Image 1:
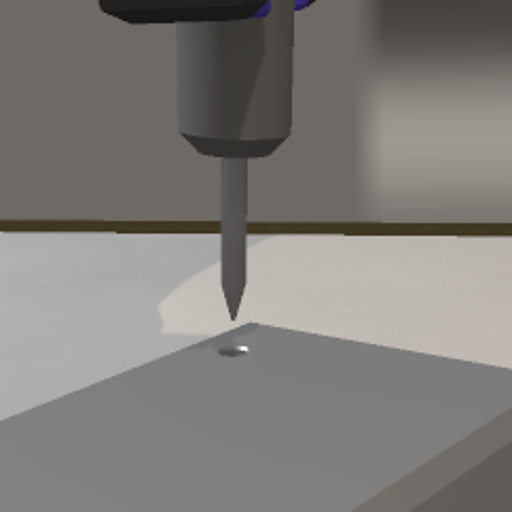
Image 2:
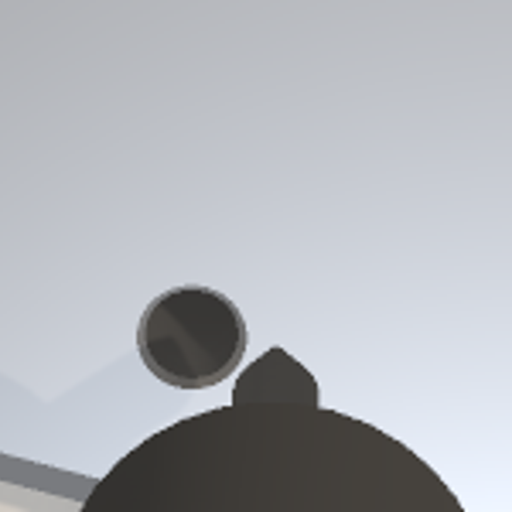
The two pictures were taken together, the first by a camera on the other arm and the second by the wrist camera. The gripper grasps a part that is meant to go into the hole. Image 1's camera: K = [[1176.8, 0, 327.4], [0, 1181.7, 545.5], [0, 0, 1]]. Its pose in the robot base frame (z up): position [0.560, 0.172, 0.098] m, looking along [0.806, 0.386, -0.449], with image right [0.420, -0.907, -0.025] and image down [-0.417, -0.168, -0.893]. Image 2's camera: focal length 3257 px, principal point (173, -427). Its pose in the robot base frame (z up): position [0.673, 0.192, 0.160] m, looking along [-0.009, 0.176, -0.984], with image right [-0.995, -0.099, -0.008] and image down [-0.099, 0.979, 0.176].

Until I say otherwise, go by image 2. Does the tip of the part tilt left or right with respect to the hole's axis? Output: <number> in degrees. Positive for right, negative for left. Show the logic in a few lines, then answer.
Tip at (276, 351)
10 mm back along its center line: (274, 475)
If it were straight, that would be at (284, 496)
The difference has a component of 9.1 px left
At about 35.2 px/mm, that's 9.1 / 35.2 = 0.3 mm
Its tail end leans asin(0.3 / 10) = 2° that way, so its tip points right
=> 2
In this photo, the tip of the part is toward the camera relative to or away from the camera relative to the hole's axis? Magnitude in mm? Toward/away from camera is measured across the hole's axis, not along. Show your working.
Image 2: tip at (276, 351), hole at (191, 337)
Image 1: tip at (233, 320), hole at (233, 351)
Let g be the gap along the axis, d the offset away from image 2's camera, and s the offset to the right in image 2
s ≈ 2.7 mm
In image 2 it looks 0.4 mm out along the axis: 0.4 g + 0.92 d - 0.03 s = 0.4
In image 1 it looks 3.2 mm out along the axis: 0.96 g + 0.11 d - 0.27 s = 3.2
Solving: g = 4.2 mm, d = -1.3 mm
=> Toward, 1.3 mm
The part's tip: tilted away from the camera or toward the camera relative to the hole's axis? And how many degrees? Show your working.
Tip at (276, 351)
10 mm back along its center line: (274, 475)
If it were straight, that would be at (284, 496)
The difference has a component of 20.5 px toward the camera
At about 32.92 px/mm, that's 20.5 / 32.92 = 0.6 mm
Its tail end leans asin(0.6 / 10) = 3° that way, so its tip points away from the camera
=> Away, 3°
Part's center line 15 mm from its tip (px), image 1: (234, 174)
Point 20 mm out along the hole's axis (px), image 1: (221, 162)
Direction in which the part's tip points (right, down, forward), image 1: [-0.04, 0.90, 0.44]
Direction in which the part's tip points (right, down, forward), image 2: [0.04, -0.11, 0.99]
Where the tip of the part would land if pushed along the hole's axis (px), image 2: (273, 297)
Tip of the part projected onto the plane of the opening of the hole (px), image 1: (235, 359)
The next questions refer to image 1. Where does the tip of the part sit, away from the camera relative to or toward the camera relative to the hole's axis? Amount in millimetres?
Toward, 3.0 mm
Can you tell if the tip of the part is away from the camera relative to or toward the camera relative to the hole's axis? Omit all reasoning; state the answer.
Toward
